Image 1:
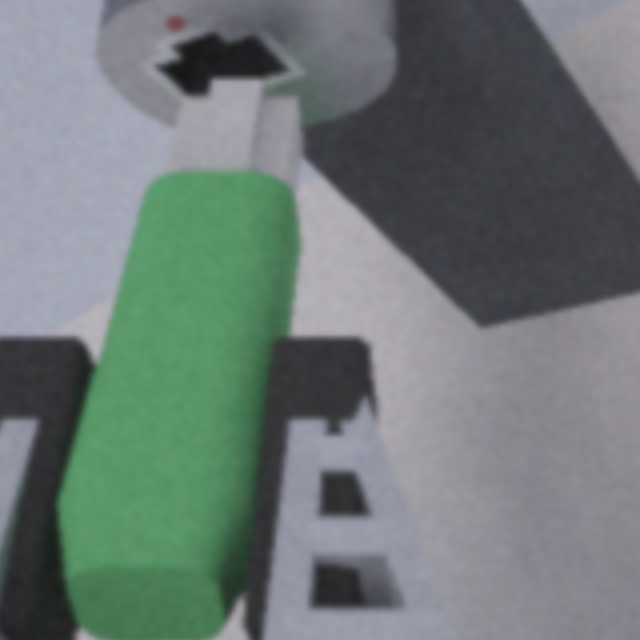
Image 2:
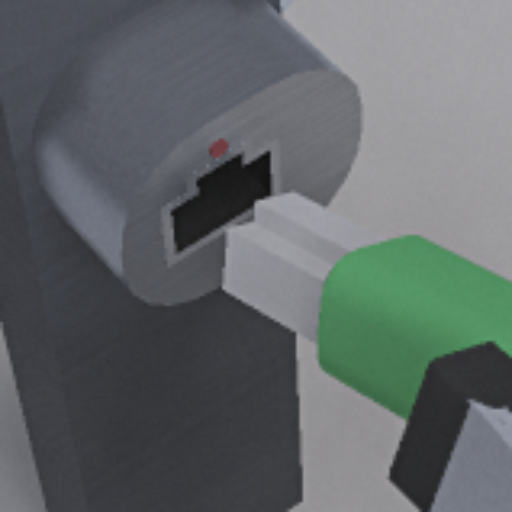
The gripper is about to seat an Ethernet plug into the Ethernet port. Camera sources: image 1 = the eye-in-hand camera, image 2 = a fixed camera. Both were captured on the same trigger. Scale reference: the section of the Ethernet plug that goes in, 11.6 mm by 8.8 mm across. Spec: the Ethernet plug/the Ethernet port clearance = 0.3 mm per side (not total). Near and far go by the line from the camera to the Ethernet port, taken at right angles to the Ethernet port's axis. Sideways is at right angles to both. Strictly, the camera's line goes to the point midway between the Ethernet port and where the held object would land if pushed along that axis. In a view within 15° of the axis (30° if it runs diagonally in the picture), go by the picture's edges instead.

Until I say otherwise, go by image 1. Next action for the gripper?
Swing the Ethernet plug's rear end 5 degrees to the right and 18 degrees away from the viewer, pivoting on its leading end. Twist it 24 degrees anticlockwise, as seen from its rear end. Shift the Ethernet plug 3 mm to the left and 1 mm toward the viewer. Then push it straight in.
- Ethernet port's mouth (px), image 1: [222, 68]
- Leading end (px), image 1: [243, 122]
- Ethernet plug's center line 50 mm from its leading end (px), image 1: [161, 539]
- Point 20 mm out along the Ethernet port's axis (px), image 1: [208, 236]
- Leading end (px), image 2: [268, 246]
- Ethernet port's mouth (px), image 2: [222, 202]
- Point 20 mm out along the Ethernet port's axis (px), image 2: [348, 329]
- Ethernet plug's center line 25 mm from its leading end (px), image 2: [445, 343]
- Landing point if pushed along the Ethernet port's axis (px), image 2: [234, 212]
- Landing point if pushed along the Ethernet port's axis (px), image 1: [247, 78]
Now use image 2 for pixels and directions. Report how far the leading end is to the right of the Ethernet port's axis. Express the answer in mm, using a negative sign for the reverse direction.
0
